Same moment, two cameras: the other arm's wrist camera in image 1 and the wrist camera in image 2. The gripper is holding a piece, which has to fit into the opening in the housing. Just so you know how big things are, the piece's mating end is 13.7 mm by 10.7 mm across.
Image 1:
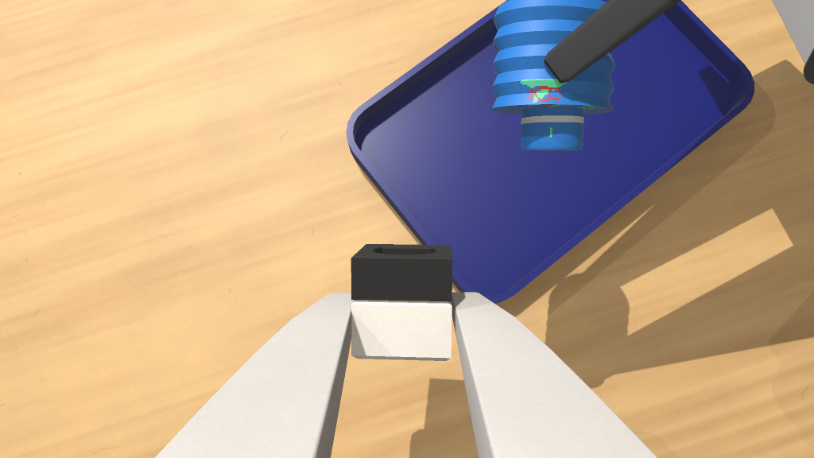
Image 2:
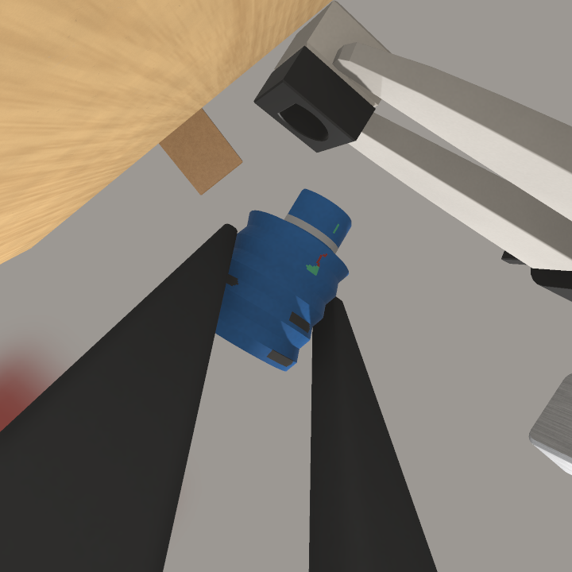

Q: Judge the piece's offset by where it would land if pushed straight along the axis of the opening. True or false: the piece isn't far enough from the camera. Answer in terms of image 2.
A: True

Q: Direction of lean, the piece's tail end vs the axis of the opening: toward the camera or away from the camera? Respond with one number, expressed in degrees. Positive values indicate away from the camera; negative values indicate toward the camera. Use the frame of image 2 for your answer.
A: 0

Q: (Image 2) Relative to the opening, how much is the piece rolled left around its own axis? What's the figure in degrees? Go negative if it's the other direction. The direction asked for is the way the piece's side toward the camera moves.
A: 30

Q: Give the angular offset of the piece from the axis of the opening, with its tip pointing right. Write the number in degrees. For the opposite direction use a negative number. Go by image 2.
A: -1

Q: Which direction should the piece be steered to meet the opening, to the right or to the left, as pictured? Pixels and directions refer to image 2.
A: It should be steered to the left.
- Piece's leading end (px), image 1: x=551, y=150
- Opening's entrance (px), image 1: x=404, y=250
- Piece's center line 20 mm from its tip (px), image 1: x=554, y=59
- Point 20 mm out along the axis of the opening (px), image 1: x=405, y=167
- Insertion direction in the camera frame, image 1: [-0.01, 1.00, 0.10]
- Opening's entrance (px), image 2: x=301, y=121
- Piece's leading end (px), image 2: x=322, y=206
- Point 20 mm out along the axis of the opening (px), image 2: x=260, y=186
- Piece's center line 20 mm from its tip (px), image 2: x=269, y=294
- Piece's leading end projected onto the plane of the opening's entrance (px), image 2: x=384, y=105
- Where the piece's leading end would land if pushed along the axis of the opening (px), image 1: x=548, y=254

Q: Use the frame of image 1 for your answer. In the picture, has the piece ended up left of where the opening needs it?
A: No

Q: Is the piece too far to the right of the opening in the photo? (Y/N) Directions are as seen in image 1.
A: Y
